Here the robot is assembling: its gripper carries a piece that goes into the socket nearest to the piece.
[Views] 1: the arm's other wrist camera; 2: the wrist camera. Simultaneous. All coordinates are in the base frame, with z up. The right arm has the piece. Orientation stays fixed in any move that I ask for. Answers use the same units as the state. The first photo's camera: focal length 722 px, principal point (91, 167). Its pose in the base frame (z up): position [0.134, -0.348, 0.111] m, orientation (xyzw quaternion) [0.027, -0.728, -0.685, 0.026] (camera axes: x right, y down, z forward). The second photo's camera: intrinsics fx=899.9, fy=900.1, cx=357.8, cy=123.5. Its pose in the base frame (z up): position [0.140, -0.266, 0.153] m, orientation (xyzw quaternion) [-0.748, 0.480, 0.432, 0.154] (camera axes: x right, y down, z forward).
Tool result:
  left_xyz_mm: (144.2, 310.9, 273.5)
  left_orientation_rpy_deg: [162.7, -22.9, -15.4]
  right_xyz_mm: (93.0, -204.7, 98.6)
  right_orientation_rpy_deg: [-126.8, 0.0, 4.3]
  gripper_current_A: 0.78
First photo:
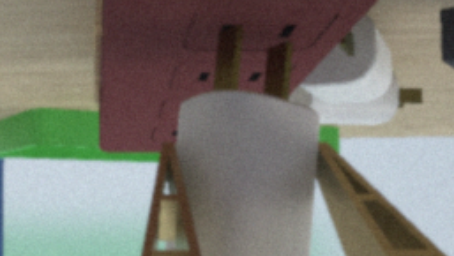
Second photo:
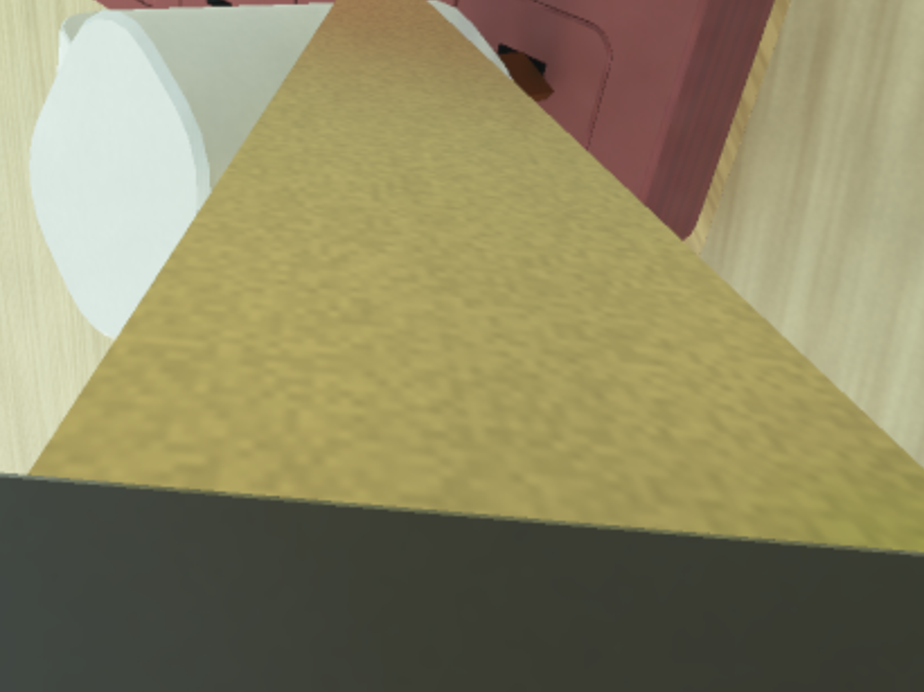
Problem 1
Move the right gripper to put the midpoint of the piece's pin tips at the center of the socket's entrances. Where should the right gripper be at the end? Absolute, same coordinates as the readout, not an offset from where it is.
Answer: (92.9, -204.6, 97.6)
